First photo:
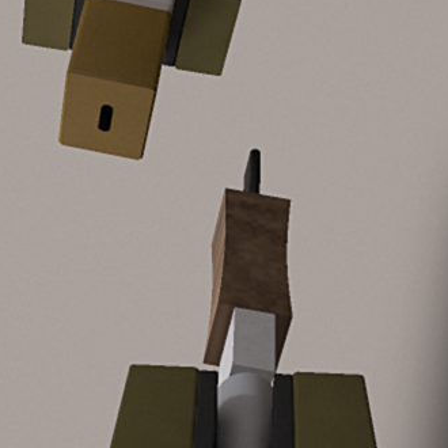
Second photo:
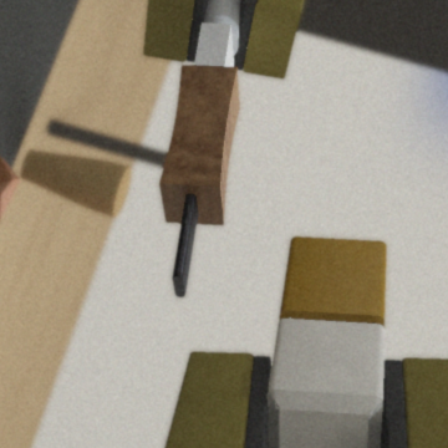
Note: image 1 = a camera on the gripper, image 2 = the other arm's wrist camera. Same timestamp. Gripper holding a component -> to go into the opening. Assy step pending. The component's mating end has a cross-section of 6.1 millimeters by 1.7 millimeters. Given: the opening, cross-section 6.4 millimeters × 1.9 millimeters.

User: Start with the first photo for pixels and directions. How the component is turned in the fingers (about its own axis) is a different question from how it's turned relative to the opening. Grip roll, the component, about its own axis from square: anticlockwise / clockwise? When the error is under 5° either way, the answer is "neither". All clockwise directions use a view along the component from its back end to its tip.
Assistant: Clockwise
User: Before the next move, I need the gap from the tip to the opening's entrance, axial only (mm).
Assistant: 1
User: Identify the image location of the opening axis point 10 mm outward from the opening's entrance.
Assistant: [94, 170]
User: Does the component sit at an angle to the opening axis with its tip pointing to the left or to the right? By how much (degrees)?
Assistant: 1.4° left
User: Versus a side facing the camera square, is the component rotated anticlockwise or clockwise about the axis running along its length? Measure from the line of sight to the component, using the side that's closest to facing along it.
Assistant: Clockwise
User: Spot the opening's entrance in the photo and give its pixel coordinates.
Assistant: [105, 118]
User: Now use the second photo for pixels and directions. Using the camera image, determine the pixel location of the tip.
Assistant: [178, 287]
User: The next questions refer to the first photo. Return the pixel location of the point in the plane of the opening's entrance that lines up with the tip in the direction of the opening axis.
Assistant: [252, 159]
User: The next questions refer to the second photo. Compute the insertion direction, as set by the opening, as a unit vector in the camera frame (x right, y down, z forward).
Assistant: [-0.09, 0.54, -0.84]
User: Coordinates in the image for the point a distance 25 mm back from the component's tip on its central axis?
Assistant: [200, 153]
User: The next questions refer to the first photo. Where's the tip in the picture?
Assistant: [252, 164]
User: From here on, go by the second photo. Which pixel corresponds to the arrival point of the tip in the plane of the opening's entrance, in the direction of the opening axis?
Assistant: [177, 291]
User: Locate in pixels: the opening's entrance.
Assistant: [337, 286]
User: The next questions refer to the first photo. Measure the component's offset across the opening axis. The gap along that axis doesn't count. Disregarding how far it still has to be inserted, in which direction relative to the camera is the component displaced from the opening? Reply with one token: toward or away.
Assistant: away
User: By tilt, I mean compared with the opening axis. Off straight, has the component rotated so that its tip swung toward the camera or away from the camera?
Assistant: Away from the camera
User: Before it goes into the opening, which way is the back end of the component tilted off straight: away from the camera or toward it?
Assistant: The back end is tilted 18.0° toward the camera.
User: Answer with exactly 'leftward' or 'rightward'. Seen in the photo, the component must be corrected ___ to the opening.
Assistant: leftward
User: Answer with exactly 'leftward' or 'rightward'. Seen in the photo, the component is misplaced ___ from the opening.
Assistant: rightward
